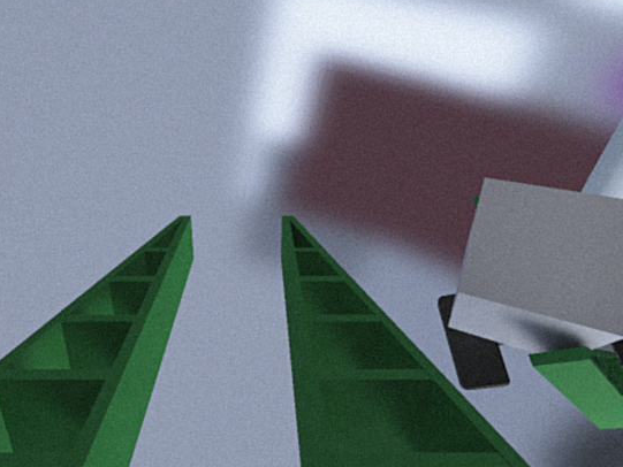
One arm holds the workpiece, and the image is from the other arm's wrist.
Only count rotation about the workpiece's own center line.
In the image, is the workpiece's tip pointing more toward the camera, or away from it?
toward
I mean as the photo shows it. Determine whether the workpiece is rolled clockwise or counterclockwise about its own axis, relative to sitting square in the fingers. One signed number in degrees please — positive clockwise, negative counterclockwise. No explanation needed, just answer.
27
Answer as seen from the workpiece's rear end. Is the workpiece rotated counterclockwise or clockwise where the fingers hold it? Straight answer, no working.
counterclockwise
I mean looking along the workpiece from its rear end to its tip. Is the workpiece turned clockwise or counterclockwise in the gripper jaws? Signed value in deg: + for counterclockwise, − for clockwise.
27
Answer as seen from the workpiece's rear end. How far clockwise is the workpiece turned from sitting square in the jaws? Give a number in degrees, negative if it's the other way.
-27
